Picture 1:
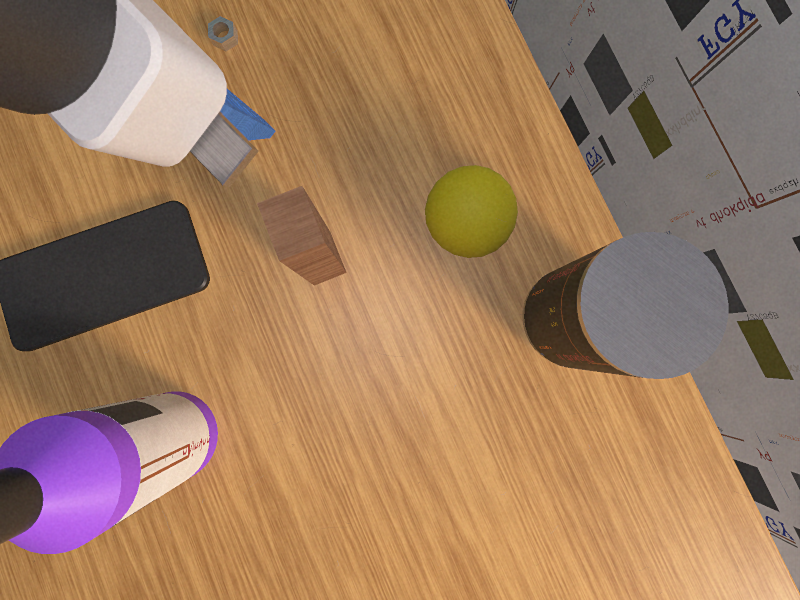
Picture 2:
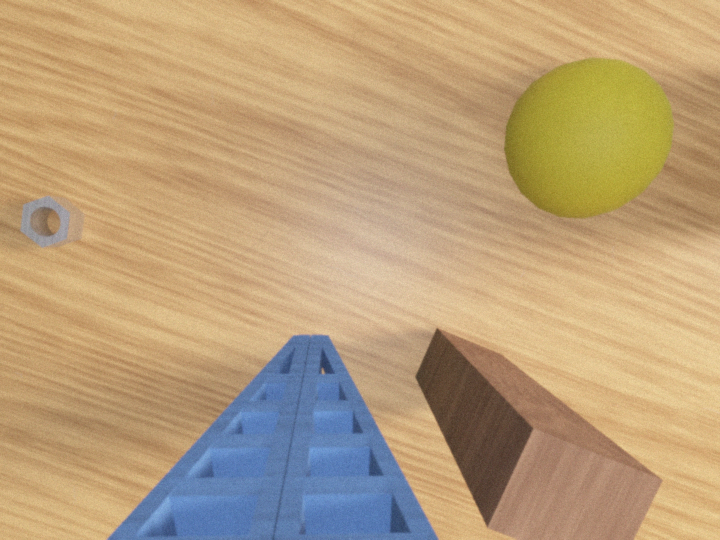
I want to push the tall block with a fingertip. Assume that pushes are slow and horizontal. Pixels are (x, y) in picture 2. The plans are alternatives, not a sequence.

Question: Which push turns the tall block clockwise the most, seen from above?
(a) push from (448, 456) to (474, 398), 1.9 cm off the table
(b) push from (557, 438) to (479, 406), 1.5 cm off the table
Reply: (b)

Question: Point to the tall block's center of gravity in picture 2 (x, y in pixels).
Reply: (496, 410)
